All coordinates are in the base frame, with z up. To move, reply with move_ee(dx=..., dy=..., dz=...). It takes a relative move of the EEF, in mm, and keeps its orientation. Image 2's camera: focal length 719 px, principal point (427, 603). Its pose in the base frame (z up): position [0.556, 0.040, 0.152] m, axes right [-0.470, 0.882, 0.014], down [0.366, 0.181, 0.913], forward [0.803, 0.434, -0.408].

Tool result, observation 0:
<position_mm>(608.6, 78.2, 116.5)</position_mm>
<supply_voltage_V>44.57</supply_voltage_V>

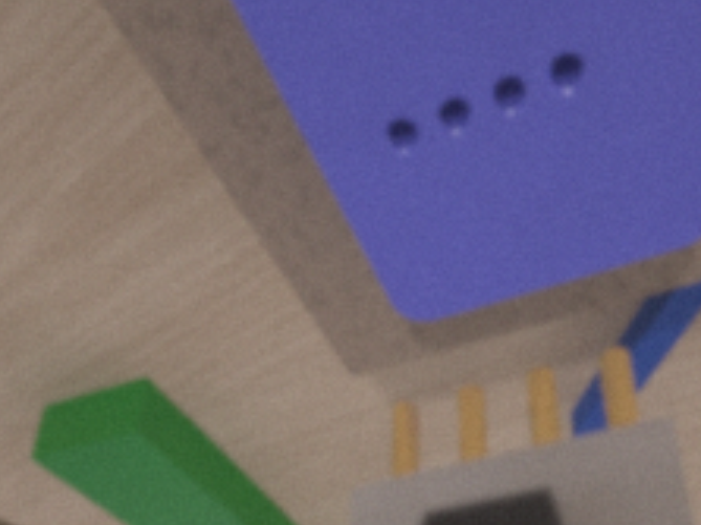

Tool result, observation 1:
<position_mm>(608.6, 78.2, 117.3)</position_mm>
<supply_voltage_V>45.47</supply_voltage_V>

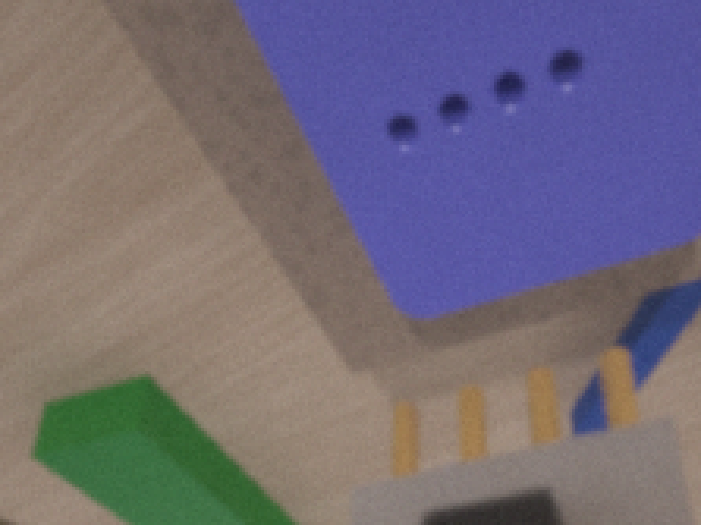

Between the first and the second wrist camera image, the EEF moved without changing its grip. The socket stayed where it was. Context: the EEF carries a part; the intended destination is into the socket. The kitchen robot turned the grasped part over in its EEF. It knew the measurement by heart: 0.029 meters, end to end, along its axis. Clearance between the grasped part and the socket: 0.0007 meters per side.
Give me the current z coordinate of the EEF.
117.3
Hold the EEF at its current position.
move_ee(dx=0.0, dy=0.0, dz=0.0)
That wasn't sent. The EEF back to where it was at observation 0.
move_ee(dx=0.0, dy=0.0, dz=-0.8)
